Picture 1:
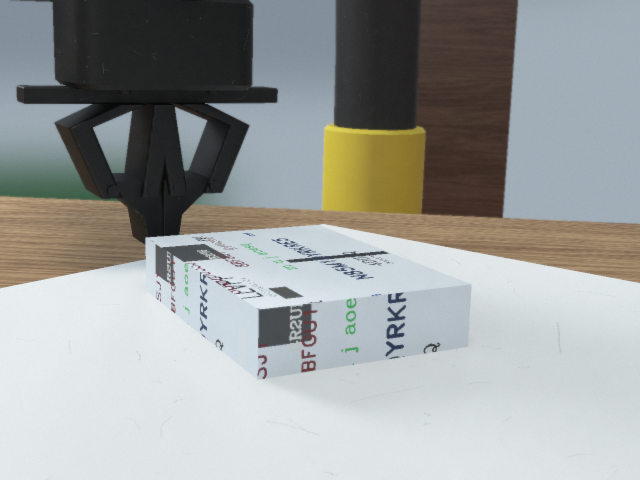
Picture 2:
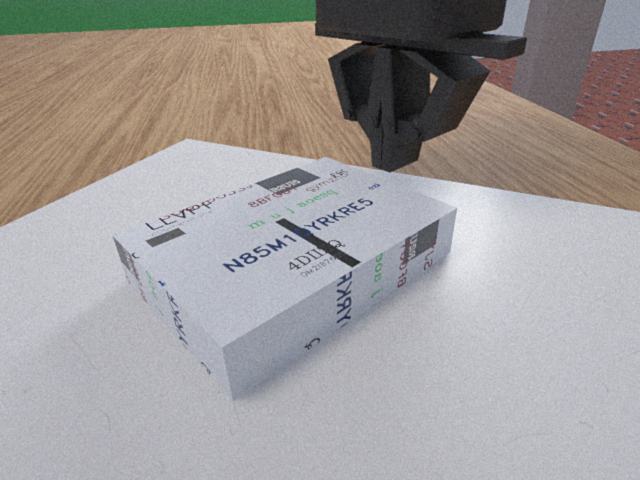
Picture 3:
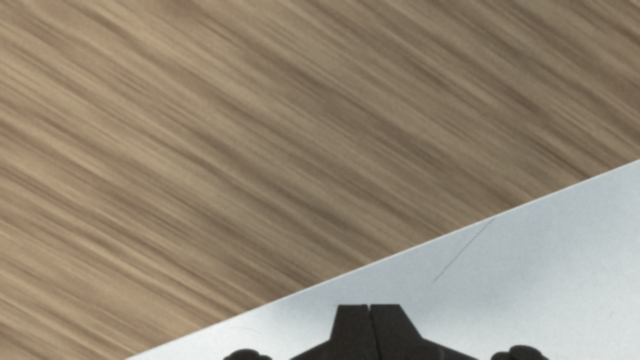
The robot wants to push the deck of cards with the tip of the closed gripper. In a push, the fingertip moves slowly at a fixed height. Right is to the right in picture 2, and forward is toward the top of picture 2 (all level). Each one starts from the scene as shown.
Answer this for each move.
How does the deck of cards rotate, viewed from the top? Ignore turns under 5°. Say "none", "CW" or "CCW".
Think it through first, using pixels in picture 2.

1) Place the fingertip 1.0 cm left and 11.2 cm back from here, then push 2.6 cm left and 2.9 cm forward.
Center of mass: (292, 244)
Path: (417, 319) to (323, 260)
Looking along the push, its line passes 0.1 cm right of the center of mass.
That leaves almost no lever to turn it.
Answer: none

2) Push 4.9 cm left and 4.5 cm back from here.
Center of mass: (292, 244)
Path: (395, 163) to (291, 207)
Looking along the push, its line passes 2.1 cm right of the center of mass.
Pushing on the right turns it counterclockwise.
Answer: CCW

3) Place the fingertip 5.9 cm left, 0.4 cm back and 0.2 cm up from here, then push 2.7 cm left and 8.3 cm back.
Center of mass: (292, 244)
Path: (275, 166) to (172, 267)
Looking along the push, its line passes 3.1 cm right of the center of mass.
Pushing on the right turns it counterclockwise.
Answer: CCW

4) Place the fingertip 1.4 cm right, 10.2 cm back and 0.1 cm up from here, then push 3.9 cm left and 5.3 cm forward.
Center of mass: (292, 244)
Path: (494, 290) to (350, 208)
Looking along the push, its line passes 3.1 cm right of the center of mass.
Pushing on the right turns it counterclockwise.
Answer: CCW

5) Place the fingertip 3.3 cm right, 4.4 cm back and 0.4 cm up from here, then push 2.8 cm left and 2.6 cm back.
Center of mass: (292, 244)
Path: (493, 194) to (438, 228)
Looking along the push, its line passes 3.4 cm left of the center of mass.
Pushing on the left turns it clockwise.
Answer: CW
